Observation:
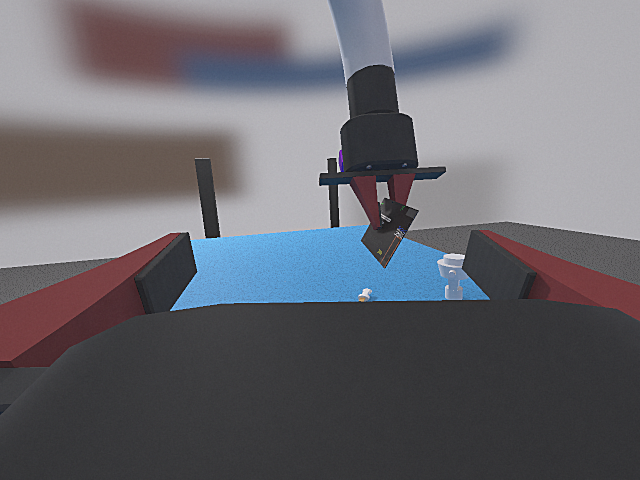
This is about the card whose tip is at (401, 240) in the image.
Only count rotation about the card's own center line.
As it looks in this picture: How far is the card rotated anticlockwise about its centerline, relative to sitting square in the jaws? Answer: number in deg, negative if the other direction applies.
-29.8

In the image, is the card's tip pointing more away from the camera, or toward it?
Toward

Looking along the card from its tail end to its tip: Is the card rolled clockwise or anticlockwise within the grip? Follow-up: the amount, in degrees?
Anticlockwise, 29.8 degrees

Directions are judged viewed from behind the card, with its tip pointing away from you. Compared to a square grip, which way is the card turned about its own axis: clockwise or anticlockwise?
Anticlockwise
